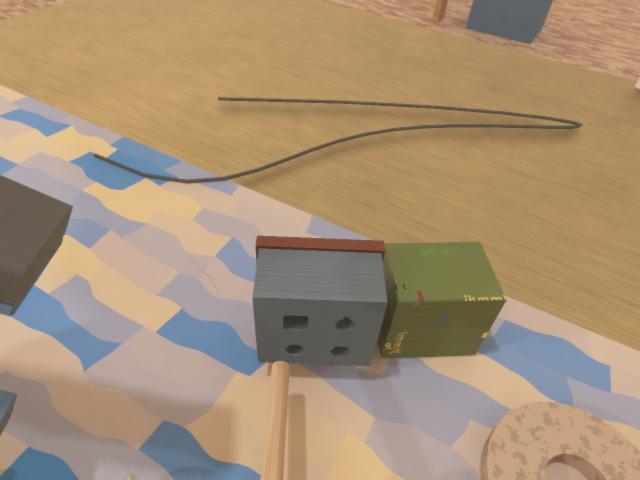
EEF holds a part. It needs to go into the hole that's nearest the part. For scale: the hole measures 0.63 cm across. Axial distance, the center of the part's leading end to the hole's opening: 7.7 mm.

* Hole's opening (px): (295, 350)
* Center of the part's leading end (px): (280, 366)
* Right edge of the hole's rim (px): (304, 350)
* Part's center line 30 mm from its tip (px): (273, 457)
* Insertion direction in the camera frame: [0.01, -0.71, 0.71]
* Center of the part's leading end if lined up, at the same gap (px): (294, 371)
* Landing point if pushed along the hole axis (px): (282, 345)
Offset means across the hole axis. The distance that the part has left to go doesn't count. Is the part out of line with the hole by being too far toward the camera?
Yes
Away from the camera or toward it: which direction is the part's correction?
Away from the camera.
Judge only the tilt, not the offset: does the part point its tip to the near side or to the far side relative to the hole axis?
Far side
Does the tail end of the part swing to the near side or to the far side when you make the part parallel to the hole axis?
Far side
